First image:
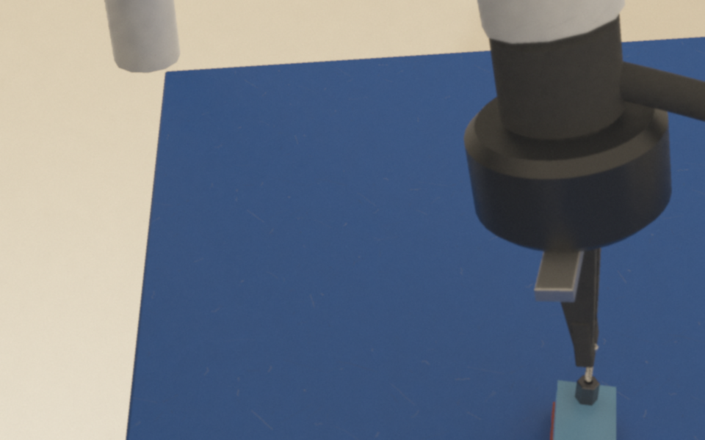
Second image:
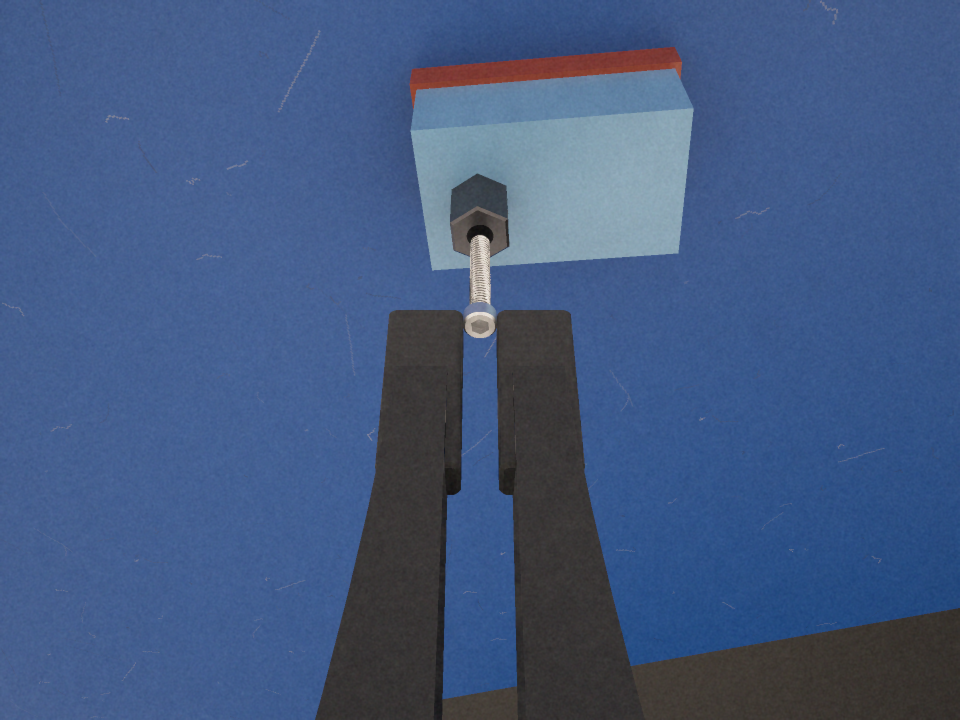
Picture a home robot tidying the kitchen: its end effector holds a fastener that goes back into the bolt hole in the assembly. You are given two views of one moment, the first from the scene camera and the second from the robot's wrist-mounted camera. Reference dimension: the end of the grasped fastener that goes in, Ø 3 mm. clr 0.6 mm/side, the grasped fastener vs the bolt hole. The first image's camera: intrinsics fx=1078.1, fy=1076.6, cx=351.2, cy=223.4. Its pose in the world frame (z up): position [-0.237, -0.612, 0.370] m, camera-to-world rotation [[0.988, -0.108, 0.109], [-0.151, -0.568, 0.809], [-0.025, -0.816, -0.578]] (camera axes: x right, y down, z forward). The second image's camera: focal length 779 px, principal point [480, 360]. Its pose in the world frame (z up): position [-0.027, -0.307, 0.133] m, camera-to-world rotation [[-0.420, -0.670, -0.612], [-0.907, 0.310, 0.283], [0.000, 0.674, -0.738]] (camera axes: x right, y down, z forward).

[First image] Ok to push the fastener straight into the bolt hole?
Yes. It's lined up and straight, so slide it straight in.
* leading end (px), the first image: [587, 379]
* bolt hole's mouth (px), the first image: [588, 381]
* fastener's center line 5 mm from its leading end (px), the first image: [589, 371]
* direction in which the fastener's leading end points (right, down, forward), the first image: [0.02, 0.82, 0.58]
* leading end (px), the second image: [480, 242]
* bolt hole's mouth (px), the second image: [480, 236]
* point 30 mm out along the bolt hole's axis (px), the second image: [480, 369]
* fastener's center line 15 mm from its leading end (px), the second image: [479, 303]
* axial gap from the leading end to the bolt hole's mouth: 0.1 cm
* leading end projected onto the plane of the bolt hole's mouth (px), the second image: [480, 238]
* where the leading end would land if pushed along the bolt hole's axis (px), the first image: [587, 381]
